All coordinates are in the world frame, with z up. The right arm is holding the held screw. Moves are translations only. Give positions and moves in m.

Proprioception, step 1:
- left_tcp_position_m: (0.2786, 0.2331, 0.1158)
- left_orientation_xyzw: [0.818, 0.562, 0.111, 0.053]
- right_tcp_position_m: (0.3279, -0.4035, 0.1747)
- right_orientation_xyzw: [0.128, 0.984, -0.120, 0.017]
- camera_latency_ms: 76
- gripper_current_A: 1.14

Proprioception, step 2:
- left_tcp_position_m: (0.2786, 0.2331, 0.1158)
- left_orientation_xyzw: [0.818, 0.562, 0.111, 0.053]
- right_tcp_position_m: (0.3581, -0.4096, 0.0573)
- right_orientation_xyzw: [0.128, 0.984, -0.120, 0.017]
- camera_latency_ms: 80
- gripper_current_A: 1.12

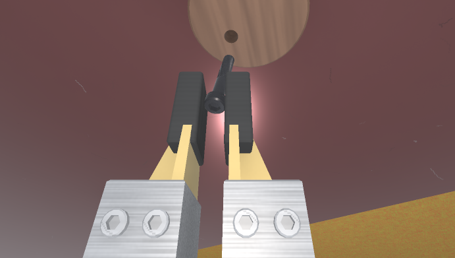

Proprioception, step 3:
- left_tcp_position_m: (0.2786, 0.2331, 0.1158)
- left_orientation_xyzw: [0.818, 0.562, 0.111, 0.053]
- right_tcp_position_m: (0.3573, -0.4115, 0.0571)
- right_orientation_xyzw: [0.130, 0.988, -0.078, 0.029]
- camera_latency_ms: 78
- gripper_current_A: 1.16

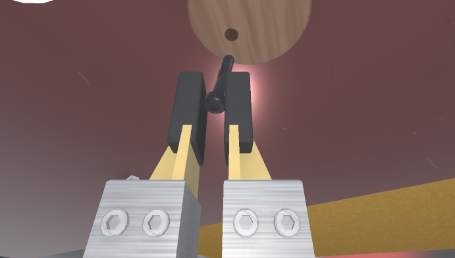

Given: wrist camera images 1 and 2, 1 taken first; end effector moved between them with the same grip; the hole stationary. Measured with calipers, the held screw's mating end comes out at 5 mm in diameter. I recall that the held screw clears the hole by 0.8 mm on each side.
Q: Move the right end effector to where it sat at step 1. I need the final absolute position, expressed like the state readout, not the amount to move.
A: (0.3279, -0.4035, 0.1747)
